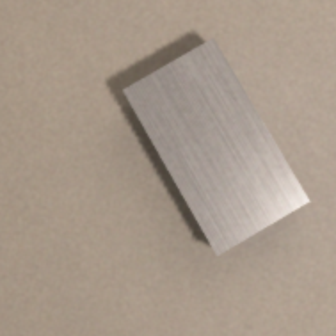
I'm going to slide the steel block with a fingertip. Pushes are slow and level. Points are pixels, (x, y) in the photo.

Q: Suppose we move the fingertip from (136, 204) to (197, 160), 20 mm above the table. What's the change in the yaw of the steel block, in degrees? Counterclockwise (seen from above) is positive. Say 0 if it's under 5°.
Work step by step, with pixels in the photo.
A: In the photo, it goes mostly right.
The center of mass is at (216, 146).
The push's line passes through the center of mass.
Pushing right, through the center of mass, slides it with almost no turn.
Answer: 0
